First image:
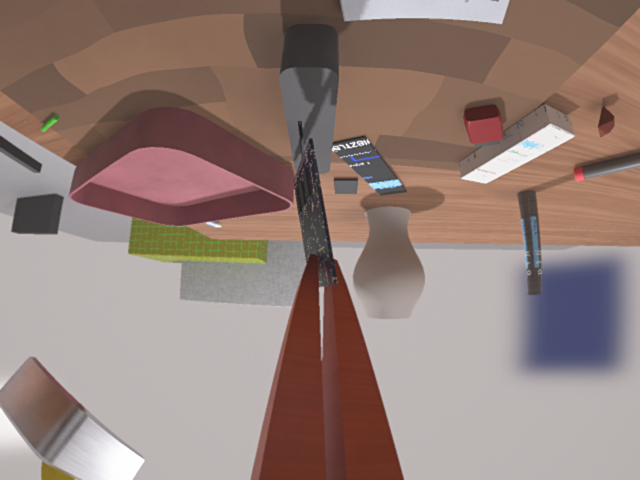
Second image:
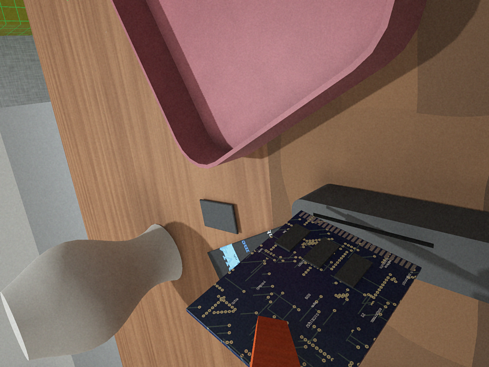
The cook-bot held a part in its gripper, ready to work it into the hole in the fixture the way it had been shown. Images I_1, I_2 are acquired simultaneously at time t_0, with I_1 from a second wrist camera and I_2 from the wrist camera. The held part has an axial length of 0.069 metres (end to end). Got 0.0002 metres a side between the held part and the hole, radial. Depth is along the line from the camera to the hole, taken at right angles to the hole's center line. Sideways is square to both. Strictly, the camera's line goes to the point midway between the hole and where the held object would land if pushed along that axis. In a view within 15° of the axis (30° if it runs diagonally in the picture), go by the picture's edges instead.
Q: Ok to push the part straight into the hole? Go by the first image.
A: Not yet. Swing the part's rear end 11 deg left, pivoting on its leading end. Twist it 12 deg counterclockwise, as seen from its rear end. Then push it straight in.
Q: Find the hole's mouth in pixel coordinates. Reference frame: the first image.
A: (302, 146)
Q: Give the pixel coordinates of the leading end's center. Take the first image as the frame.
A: (301, 162)
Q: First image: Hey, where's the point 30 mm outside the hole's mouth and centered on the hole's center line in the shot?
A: (299, 196)
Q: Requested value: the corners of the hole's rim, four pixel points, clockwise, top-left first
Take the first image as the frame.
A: (297, 121), (301, 121), (305, 165), (302, 165)
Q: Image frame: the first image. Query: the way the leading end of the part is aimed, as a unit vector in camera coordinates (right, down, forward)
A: [-0.16, -0.97, 0.15]
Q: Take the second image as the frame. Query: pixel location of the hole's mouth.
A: (366, 228)
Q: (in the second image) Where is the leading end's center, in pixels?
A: (354, 236)
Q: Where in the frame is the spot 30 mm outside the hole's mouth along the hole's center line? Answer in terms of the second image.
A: (328, 257)
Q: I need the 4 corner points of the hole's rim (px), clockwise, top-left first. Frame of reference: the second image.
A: (313, 212), (432, 243), (432, 248), (314, 216)
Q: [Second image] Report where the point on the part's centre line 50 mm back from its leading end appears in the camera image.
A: (280, 318)
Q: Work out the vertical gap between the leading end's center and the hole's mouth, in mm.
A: 9.6 mm
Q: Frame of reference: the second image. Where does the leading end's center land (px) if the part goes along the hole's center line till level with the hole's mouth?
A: (365, 228)
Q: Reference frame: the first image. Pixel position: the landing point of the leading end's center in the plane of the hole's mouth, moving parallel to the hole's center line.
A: (302, 146)
